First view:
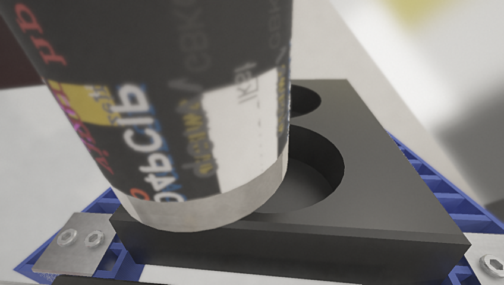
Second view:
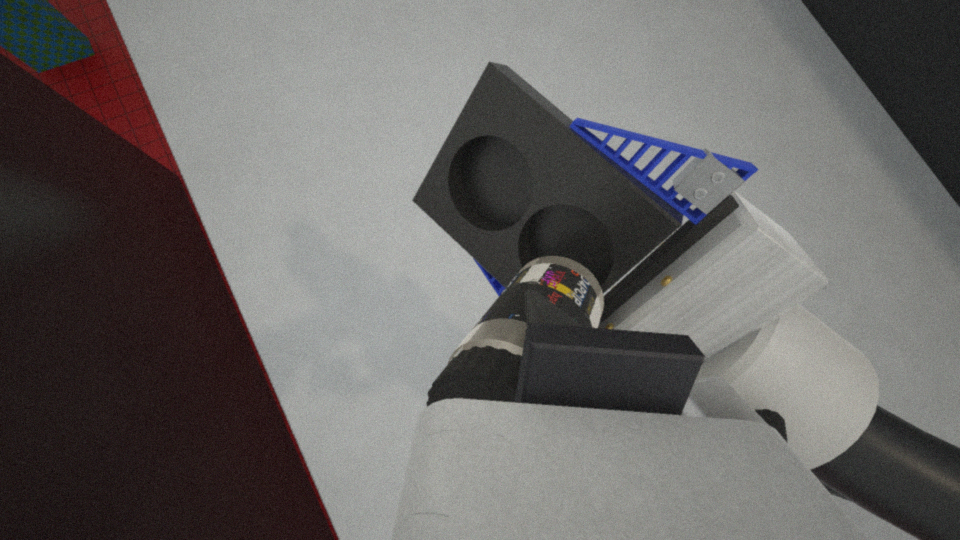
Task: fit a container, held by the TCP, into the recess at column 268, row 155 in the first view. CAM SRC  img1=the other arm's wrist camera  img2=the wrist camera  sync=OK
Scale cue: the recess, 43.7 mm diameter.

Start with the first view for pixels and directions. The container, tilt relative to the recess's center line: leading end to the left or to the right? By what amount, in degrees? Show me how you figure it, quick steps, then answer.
Leading end at (207, 164)
30 mm back along its center line: (176, 40)
If it were straight, that would be at (182, 38)
The difference has a component of 4.5 px to the left
At about 5.52 px/mm, that's 4.5 / 5.52 = 0.8 mm
Its tail end leans asin(0.8 / 30) = 2° that way, so its leading end points to the right
So: right, 2°
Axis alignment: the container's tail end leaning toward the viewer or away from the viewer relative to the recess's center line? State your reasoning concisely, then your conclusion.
If it were straight, the container would be seen about 53° from end-on
It's seen about 50° from end-on
Its tail end leans 53 - 50 = 3° toward the viewer, so its leading end points away from the viewer
So: toward
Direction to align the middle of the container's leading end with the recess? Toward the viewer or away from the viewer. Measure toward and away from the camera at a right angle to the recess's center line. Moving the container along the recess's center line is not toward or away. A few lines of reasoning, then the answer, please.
The first view: leading end at (207, 164), recess at (268, 155)
The second view: leading end at (557, 296), recess at (563, 252)
Let g be the gap along the axis, d the offset away from the first view's camera, and s the offset to the right in the first view
s ≈ -17.3 mm
In the first view it looks -2.1 mm out along the axis: 0.81 g + 0.58 d + 0.09 s = -2.1
In the second view it looks 11.5 mm across the axis (right is positive): -0.98 d - 0.2 s = 11.5
Solving: g = 5.2 mm, d = -8.2 mm
So: away
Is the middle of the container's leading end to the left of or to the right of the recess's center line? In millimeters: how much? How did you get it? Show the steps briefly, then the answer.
Leading end at (207, 164), recess at (268, 155)
Gap along the axis ≈ 5.3 mm
Pushed straight in, it lands at (210, 179)
Its miss has a component of 60.2 px to the left
Scale that way ≈ 3.48 px/mm
Offset = 60.2 / 3.48 = 17.3 mm
So: left, 17.3 mm
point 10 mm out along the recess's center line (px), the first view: (268, 127)
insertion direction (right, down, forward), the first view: [0.05, 0.84, 0.54]
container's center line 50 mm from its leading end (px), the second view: (522, 360)
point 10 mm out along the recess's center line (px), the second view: (556, 259)
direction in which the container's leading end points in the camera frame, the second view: [0.42, -0.40, 0.81]
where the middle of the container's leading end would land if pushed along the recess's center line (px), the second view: (561, 291)
